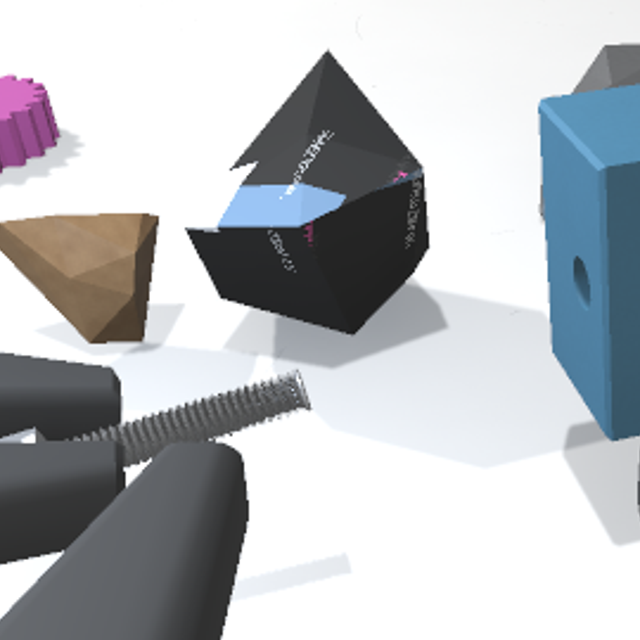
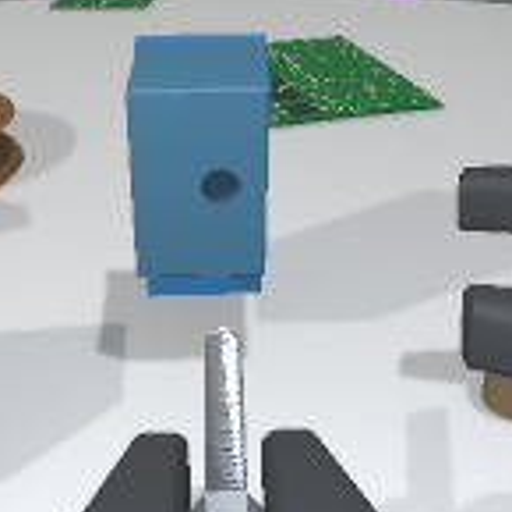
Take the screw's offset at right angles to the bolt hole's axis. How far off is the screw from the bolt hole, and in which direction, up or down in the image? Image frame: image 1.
6.7 mm down
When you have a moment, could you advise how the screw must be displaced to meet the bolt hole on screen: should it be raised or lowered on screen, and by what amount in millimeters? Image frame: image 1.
Raised, 6.7 mm
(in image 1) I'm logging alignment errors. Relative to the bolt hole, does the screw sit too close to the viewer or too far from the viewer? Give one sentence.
It sits too far from the viewer.
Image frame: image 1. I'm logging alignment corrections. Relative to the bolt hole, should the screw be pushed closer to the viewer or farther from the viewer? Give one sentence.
It should be pushed closer to the viewer.
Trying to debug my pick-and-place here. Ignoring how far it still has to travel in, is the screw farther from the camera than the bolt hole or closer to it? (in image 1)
Farther
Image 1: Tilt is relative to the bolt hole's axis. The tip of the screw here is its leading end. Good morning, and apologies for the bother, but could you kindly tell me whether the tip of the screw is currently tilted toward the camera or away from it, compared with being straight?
Toward
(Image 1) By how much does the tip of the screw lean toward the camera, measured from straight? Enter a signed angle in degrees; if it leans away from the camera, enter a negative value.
4.0°
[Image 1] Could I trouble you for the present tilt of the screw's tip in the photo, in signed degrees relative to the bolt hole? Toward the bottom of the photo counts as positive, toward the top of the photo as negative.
-6.3°
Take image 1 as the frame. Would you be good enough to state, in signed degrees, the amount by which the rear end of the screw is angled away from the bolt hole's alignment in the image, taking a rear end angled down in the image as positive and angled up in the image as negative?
+6.3°
